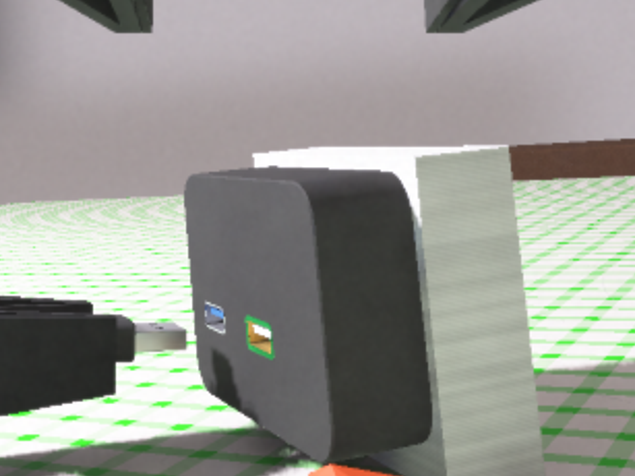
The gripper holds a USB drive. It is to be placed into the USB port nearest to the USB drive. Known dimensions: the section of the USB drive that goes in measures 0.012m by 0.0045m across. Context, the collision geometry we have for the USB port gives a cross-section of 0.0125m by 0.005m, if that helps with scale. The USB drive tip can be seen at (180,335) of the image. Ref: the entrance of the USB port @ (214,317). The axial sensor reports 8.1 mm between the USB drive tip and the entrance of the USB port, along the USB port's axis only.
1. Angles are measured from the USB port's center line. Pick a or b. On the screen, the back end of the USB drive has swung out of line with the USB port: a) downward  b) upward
b

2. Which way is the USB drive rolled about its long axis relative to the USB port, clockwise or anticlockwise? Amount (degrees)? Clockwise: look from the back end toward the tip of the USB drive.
0 degrees

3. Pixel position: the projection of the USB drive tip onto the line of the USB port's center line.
(181,322)

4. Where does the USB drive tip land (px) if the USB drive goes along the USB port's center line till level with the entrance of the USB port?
(213,330)

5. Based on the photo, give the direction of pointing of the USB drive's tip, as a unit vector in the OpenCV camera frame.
[0.95, 0.05, 0.29]
